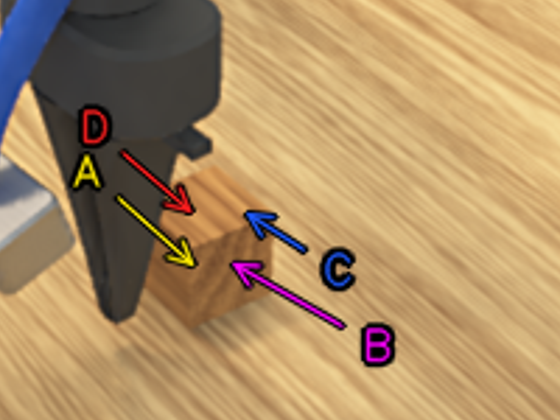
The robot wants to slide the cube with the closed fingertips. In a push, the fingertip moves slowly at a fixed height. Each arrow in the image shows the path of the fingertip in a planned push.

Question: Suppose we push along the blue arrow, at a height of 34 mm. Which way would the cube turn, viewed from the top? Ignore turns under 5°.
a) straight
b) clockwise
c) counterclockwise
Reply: c
